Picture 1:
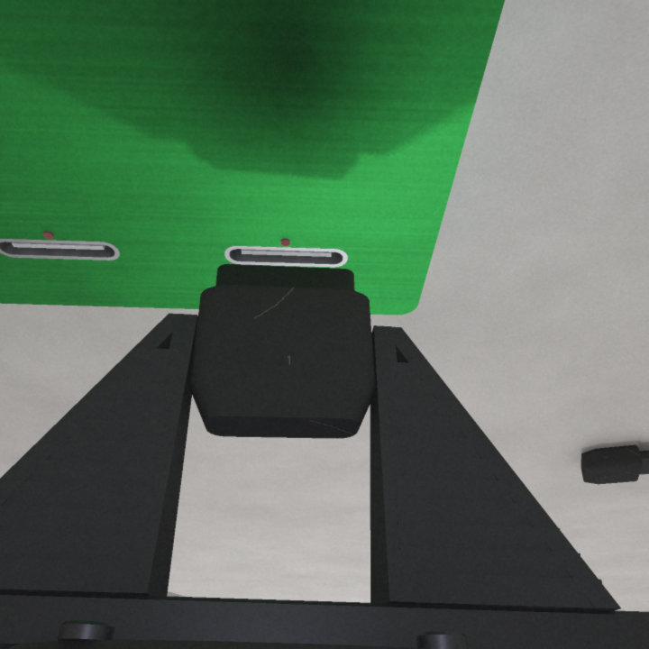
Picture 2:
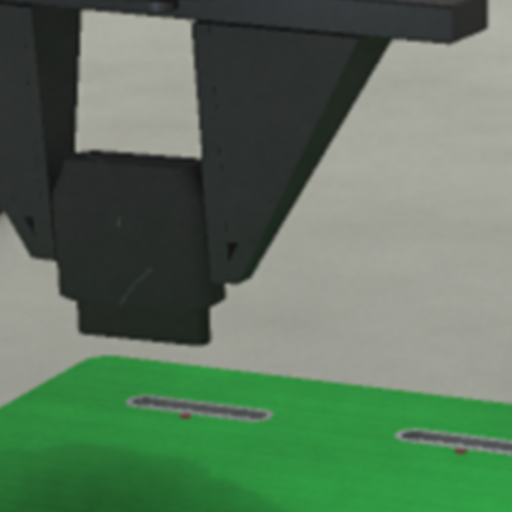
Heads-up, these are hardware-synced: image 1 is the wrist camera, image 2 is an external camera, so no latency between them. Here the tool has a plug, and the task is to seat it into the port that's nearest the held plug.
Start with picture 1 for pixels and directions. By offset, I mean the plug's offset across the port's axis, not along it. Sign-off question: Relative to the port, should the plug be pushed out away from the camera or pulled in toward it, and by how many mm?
Out away from the camera, 16.5 mm
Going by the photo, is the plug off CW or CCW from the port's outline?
It's off 3° CW.
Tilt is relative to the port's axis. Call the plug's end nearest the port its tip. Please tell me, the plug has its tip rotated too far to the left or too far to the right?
Too far to the left.
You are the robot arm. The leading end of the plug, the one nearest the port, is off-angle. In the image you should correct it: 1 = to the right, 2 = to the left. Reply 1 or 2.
1
